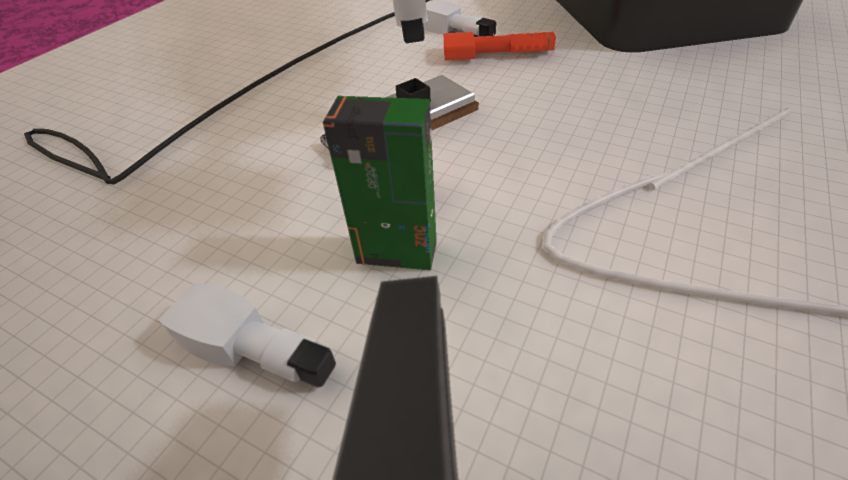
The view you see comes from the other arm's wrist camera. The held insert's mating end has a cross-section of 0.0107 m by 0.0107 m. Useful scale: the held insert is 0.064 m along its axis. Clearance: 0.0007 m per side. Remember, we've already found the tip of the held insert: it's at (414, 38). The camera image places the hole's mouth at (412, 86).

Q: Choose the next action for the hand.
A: Tilt the held insert's rear end 4° to the right, pivoting on its tip. Turn it 34° anticlockwise, as seen from its rear end. Shift the held insert 0.3 cm to the left and 0.4 cm away from the viewer. Then guide it straight in.

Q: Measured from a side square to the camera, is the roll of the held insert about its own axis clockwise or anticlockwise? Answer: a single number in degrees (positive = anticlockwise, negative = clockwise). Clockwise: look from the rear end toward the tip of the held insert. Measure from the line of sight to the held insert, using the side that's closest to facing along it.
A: -3

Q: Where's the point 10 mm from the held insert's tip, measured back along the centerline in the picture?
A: (411, 18)

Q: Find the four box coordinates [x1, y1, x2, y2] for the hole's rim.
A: [397, 78, 427, 93]

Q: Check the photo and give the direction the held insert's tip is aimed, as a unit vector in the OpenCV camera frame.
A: [0.13, 0.71, 0.69]

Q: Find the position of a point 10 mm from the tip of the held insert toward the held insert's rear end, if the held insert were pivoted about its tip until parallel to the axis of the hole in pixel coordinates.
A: (413, 18)

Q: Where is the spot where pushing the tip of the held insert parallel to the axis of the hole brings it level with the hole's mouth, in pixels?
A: (417, 88)

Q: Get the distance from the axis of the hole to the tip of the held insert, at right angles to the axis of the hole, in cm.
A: 0.5
